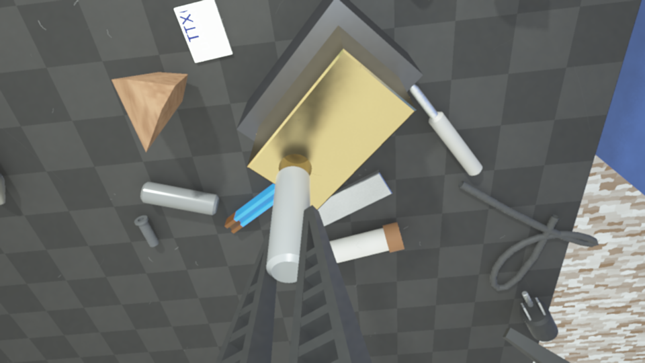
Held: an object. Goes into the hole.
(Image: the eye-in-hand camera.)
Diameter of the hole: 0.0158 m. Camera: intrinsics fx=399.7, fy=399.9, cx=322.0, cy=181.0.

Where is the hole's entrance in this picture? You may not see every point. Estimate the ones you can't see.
[295, 168]
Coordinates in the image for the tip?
[293, 177]
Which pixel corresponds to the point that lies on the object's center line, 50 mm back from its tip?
[288, 265]
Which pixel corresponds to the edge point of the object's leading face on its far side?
[292, 187]
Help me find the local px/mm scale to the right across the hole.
2.1
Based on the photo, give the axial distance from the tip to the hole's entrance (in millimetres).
9 mm
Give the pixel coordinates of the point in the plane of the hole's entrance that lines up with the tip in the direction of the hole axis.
[294, 167]
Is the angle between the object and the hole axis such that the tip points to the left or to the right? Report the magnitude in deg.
left, 1.4°
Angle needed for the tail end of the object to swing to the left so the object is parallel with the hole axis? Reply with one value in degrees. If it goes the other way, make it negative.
1.4
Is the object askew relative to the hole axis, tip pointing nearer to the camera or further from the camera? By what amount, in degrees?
nearer, 6.1°
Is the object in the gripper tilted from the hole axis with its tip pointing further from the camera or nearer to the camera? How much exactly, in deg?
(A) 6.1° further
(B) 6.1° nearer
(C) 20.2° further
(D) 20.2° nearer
B
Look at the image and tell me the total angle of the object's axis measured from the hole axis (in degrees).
6.3°
